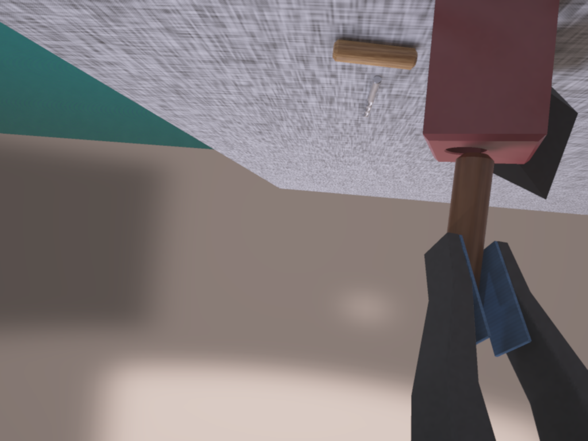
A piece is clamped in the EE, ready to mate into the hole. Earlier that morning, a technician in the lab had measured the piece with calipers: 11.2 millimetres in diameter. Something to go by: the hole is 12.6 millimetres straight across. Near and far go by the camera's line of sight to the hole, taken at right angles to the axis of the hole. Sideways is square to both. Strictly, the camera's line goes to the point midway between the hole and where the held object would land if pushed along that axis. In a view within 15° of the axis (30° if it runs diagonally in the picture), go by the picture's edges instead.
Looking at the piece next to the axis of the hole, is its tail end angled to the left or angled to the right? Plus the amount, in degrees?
Left, 1°
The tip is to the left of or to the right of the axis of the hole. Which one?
Right
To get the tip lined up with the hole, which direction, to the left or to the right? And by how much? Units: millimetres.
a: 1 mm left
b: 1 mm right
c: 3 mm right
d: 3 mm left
d
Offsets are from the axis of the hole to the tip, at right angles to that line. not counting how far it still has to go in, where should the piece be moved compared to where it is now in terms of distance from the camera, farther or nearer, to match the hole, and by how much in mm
farther, 4 mm
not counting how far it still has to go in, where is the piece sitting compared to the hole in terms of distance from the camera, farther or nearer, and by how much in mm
nearer, 4 mm
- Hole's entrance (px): x=466, y=151
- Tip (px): x=475, y=155
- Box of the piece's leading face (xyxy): [462, 152, 488, 157]
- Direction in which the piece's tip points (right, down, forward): [0.13, -0.99, 0.02]
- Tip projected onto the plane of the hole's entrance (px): x=475, y=148
